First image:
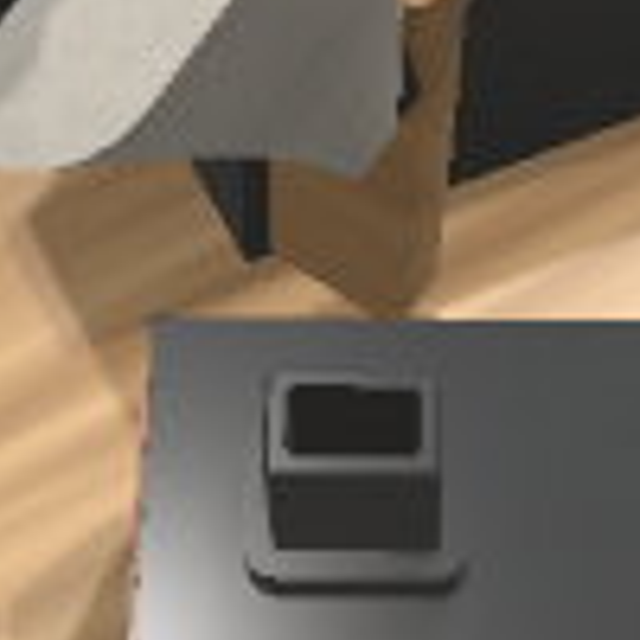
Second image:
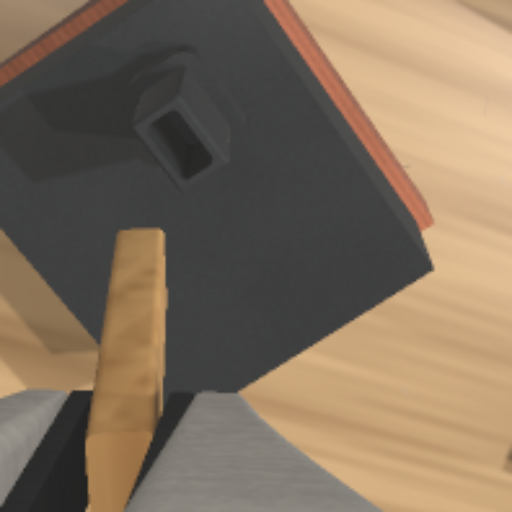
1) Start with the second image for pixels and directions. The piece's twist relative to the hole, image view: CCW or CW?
CW
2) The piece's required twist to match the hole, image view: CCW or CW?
CCW
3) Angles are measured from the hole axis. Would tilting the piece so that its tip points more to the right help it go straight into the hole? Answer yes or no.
yes
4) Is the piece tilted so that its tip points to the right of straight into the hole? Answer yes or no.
no
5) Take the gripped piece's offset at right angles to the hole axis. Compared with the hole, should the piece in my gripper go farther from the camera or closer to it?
It should go closer to the camera.
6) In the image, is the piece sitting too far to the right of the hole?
No
